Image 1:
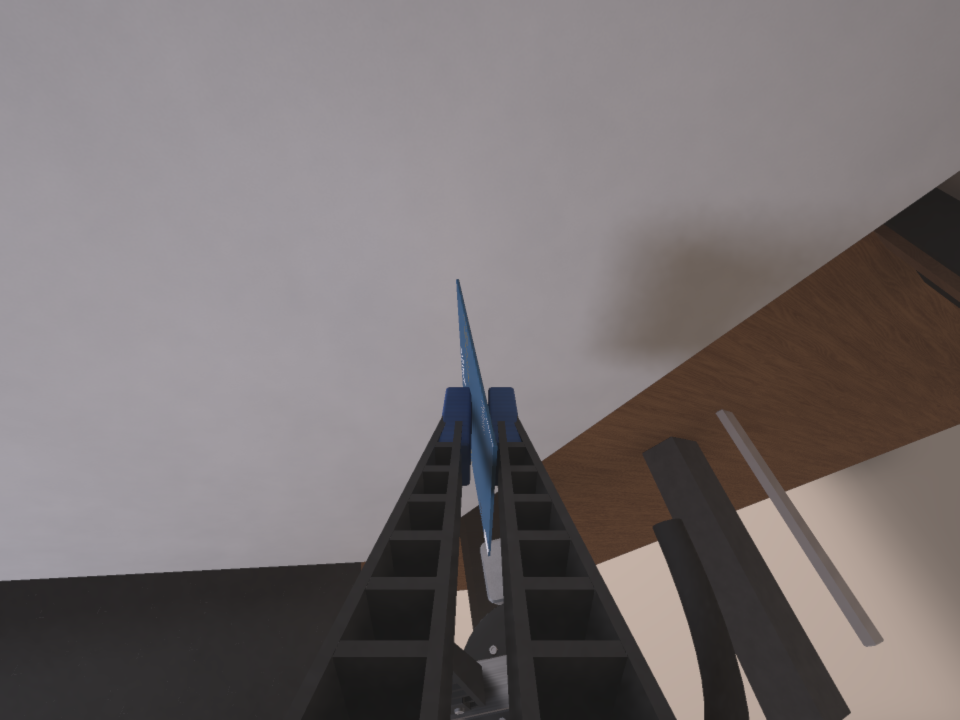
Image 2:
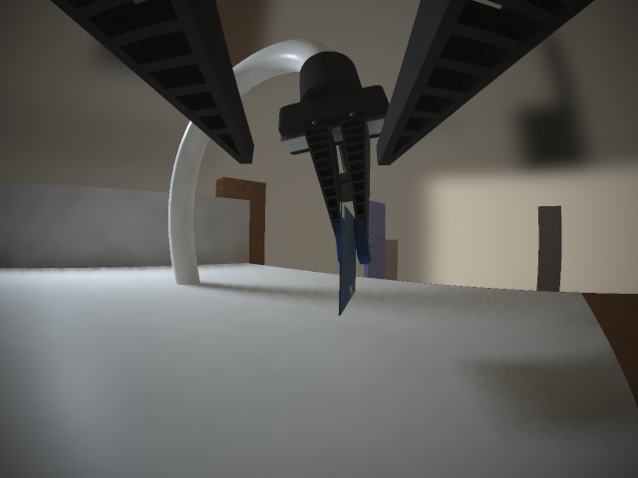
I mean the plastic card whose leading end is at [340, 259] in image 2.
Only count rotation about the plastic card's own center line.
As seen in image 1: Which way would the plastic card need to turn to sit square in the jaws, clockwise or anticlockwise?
clockwise
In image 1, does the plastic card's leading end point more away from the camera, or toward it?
away
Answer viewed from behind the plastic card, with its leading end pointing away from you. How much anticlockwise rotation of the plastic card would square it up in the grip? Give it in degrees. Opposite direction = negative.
-10
